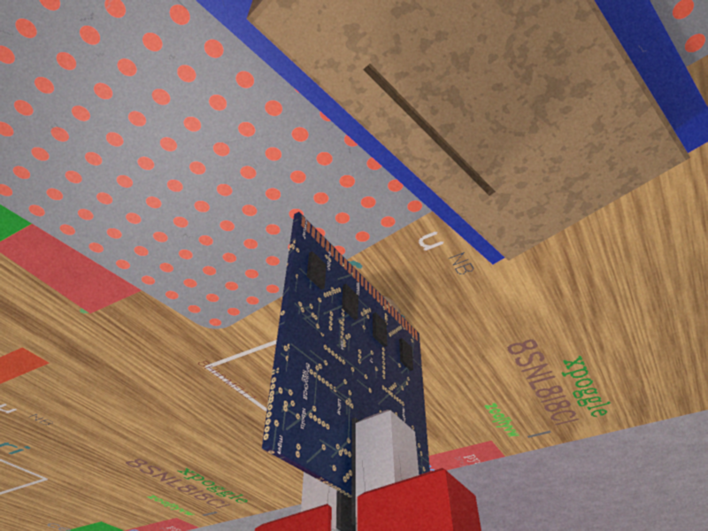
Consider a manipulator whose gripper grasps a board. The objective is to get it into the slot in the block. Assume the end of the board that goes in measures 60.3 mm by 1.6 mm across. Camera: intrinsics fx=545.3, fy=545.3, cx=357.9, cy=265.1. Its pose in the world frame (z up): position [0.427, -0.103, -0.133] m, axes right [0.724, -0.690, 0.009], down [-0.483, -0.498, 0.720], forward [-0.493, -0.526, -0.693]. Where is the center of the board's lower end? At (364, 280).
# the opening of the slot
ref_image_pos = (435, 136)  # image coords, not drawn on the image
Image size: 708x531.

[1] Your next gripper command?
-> Turn the board 10° counterclockwise, as seen from its rear end. Move the board 24.6 mm right and 17.4 mm toward the camera. Then guide it straight in.

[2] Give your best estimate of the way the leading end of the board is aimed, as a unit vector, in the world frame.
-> [0.03, 0.00, -1.00]

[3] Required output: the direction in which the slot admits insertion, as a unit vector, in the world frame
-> [0.00, 0.00, -1.00]

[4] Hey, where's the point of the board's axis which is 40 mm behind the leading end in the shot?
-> (363, 412)

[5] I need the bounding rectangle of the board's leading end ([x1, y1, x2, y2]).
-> [296, 213, 417, 333]

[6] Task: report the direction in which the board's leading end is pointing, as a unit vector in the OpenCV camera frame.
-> [0.01, -0.73, 0.68]

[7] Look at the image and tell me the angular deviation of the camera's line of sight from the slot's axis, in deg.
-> 34°

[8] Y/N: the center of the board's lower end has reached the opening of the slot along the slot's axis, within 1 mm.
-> no

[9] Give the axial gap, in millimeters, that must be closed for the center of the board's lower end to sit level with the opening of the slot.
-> 40.0 mm

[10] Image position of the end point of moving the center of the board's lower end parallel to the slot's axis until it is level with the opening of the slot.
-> (362, 190)

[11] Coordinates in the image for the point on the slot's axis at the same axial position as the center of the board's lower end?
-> (452, 224)
